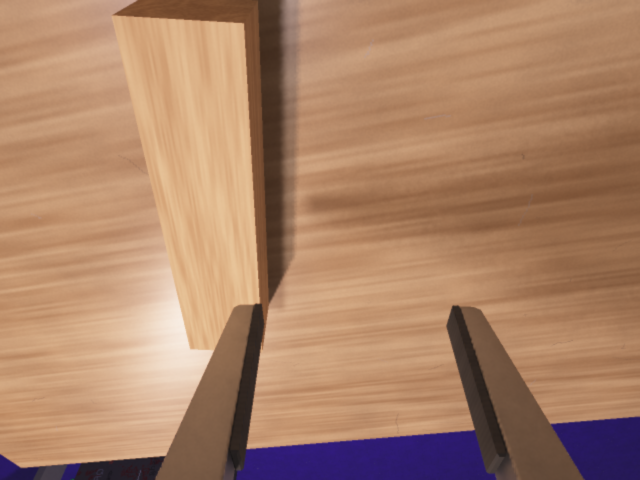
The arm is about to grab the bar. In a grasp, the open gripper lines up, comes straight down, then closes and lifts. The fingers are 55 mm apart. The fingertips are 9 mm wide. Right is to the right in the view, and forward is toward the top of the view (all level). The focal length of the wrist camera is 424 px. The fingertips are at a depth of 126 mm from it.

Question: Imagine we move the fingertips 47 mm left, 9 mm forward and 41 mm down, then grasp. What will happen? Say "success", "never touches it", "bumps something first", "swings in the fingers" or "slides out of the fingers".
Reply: success
